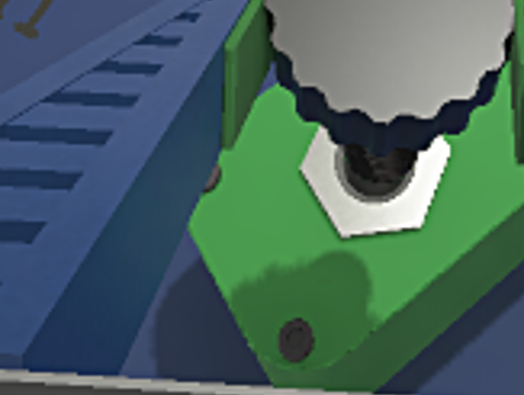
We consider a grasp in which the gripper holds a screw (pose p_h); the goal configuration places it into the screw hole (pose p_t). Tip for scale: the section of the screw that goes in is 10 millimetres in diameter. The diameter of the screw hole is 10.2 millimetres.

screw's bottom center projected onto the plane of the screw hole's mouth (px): [386, 218]
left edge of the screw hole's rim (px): [342, 162]
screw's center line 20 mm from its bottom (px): [386, 84]
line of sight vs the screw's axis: 17°
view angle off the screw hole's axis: 17°
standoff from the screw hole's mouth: 32.9 mm
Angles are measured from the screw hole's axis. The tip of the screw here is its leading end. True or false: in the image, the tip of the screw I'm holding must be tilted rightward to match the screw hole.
True
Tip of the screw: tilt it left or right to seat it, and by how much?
Right by 3°
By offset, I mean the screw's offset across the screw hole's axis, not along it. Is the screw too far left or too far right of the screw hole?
right
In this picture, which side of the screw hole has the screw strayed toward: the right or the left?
It has strayed toward the right.
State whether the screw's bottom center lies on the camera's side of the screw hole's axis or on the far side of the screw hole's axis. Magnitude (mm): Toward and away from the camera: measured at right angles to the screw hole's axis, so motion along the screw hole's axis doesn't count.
8.4 mm to the camera's side
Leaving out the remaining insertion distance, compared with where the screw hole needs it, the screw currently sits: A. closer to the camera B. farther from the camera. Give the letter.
A
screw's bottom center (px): [381, 143]
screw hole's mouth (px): [375, 158]
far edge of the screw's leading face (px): [378, 104]
